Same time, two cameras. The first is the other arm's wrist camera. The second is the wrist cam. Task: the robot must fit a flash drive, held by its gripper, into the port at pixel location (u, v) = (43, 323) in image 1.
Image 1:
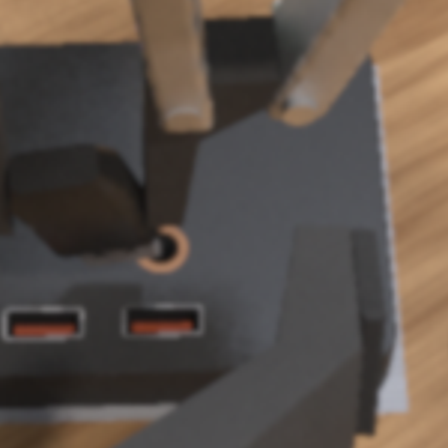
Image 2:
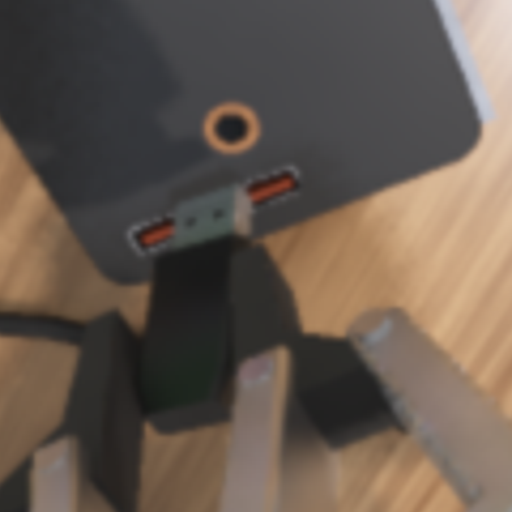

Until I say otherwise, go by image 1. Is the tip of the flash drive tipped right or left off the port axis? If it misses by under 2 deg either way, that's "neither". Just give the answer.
Right
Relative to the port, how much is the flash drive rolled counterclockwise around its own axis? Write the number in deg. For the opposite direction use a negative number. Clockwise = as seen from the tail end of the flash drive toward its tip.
3
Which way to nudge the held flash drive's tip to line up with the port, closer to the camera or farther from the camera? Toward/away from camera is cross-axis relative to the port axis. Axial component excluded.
Closer
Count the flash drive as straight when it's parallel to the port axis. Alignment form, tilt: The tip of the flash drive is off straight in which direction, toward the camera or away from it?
The tip is off straight by 11° away from the camera.
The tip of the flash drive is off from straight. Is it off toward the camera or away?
away
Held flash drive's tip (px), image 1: (123, 249)
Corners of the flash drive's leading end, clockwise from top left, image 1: (86, 241), (158, 230), (160, 257), (88, 267)
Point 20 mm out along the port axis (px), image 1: (30, 267)
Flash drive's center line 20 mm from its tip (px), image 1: (92, 213)
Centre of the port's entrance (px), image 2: (165, 230)
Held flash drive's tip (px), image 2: (214, 201)
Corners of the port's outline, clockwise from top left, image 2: (128, 232), (189, 207), (201, 228), (141, 252)
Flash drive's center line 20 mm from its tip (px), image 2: (202, 296)
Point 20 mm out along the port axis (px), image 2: (158, 296)
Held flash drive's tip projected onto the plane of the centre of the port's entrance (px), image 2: (215, 168)
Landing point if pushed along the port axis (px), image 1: (126, 280)
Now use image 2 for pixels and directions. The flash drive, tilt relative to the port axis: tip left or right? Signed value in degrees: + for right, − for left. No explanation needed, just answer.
3
